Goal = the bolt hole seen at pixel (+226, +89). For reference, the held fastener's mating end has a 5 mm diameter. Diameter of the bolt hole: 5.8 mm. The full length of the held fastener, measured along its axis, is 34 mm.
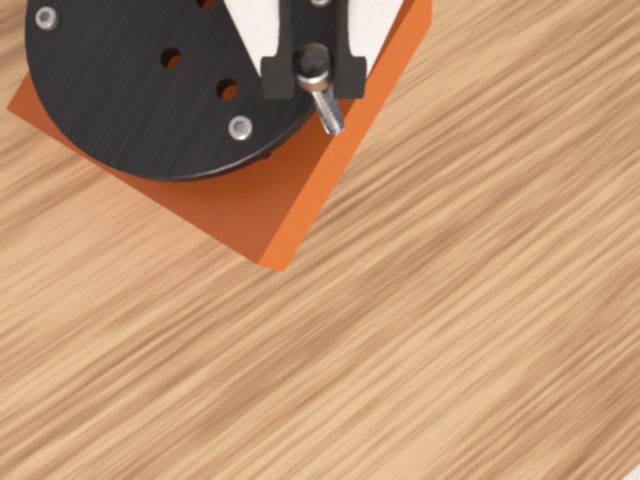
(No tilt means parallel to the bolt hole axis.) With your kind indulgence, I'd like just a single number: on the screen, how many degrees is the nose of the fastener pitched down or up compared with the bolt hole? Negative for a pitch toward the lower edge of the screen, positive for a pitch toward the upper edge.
-2°

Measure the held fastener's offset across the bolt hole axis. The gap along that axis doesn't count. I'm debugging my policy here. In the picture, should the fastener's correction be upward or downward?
Upward

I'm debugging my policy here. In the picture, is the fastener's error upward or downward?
Downward

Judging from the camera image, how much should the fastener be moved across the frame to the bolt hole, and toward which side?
27.4 mm toward the left
